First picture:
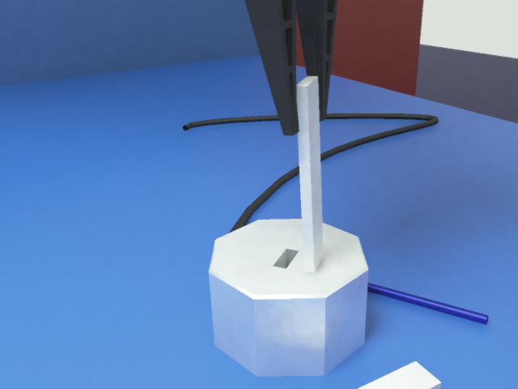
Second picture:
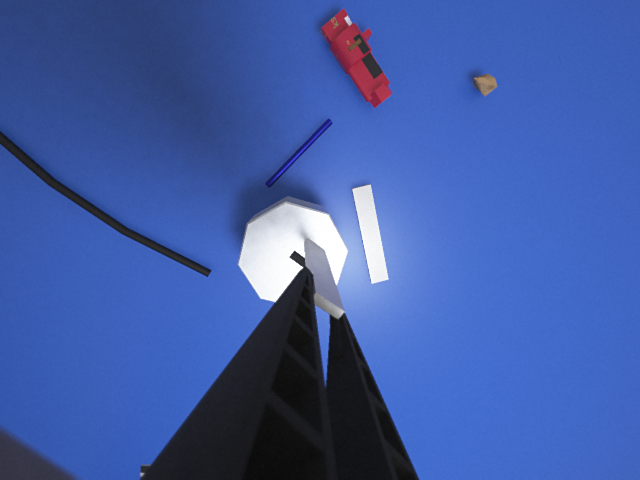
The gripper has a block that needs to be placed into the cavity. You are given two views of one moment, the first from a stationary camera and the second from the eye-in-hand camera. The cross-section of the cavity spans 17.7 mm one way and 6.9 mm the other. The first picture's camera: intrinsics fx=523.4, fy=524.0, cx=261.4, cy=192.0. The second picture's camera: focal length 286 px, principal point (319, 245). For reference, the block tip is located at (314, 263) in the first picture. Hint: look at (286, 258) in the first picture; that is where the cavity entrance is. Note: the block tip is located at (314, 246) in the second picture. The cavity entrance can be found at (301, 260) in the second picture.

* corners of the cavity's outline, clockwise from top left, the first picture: (286, 248), (299, 250), (286, 268), (272, 266)
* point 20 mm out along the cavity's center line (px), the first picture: (285, 221)
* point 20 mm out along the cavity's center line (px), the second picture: (301, 270)
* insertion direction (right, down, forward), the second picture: [-0.08, -0.25, 0.97]
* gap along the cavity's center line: 0.5 mm
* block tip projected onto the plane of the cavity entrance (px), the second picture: (314, 246)
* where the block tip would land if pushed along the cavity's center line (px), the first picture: (314, 264)
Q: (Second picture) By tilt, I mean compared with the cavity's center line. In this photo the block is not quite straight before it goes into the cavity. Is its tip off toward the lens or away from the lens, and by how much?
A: Toward the lens, 3°
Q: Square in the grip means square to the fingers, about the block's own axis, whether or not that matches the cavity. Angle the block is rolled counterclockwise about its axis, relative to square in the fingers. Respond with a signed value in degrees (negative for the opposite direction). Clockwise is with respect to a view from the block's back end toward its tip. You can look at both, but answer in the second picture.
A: 14
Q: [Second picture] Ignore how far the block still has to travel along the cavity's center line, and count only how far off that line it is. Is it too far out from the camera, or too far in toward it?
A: Too far in toward the camera, 9.7 mm.
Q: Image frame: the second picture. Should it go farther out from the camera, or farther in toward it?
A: Farther out from the camera, 9.7 mm.
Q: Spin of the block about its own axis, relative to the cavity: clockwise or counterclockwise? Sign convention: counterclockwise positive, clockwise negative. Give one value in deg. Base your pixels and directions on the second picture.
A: 2
